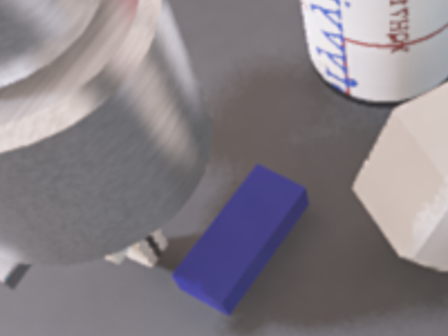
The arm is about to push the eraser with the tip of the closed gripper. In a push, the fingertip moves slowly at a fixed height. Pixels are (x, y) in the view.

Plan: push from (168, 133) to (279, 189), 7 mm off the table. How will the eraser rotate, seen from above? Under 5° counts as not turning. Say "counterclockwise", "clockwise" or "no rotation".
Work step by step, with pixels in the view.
In the view, it goes mostly right.
The center of mass is at (243, 238).
The push's line passes above the center of mass.
Pushing right, above the center of mass, turns it clockwise.
Answer: clockwise
